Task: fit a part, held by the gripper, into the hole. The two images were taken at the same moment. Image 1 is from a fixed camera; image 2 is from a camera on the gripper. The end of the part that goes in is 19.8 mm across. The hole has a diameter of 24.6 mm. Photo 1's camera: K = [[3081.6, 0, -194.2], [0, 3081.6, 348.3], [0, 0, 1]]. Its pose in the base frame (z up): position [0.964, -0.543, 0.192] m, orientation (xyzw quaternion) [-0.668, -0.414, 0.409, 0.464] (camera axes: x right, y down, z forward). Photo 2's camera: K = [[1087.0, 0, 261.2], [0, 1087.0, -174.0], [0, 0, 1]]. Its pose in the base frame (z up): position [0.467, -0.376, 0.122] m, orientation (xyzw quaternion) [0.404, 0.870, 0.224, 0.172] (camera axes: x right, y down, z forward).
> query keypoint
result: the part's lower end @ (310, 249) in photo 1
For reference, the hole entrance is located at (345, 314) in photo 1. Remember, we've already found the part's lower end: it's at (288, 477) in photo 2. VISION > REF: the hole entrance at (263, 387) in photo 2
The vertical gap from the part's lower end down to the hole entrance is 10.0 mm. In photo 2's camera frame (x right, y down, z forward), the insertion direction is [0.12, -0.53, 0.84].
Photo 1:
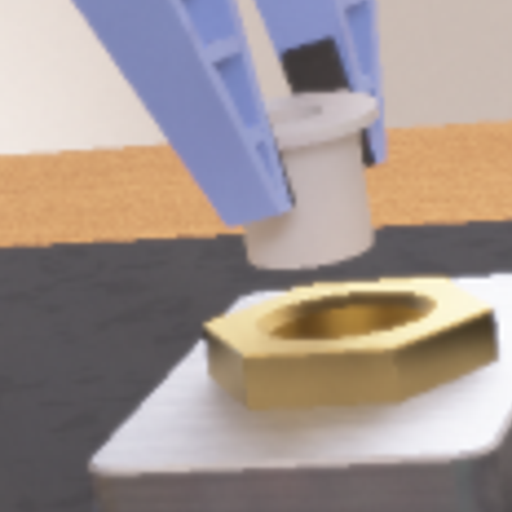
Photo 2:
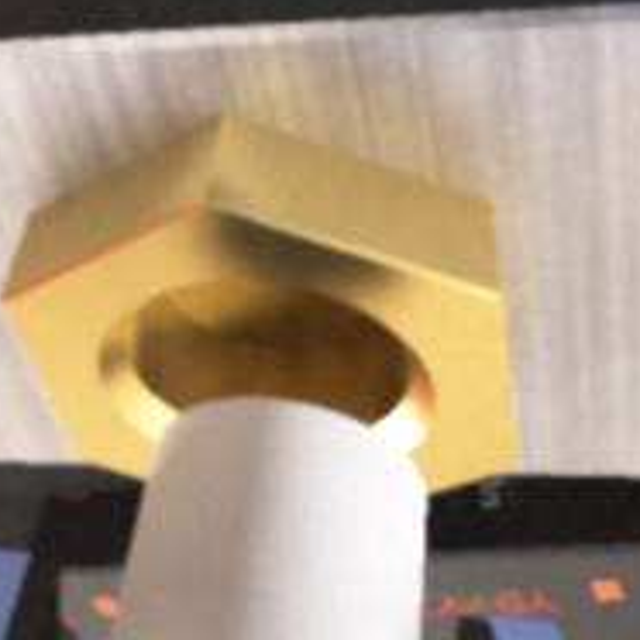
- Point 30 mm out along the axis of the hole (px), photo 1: (322, 128)
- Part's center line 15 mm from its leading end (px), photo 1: (297, 158)
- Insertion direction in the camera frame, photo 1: [0.16, 0.96, 0.23]
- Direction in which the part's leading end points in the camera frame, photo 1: [0.19, 0.94, 0.27]
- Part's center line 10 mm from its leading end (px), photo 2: (265, 633)
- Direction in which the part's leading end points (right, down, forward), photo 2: [0.17, -0.53, 0.83]
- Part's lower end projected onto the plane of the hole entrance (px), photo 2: (300, 350)
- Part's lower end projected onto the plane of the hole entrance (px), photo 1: (318, 310)
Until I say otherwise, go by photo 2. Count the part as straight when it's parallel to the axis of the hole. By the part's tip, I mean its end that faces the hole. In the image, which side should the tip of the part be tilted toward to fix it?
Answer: Left
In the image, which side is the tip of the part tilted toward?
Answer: Right
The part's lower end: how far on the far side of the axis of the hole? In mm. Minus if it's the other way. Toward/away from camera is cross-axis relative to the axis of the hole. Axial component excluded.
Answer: -6
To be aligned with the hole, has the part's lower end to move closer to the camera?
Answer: No
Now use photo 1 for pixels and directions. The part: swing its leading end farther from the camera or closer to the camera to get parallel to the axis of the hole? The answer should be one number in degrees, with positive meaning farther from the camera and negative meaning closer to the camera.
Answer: -3
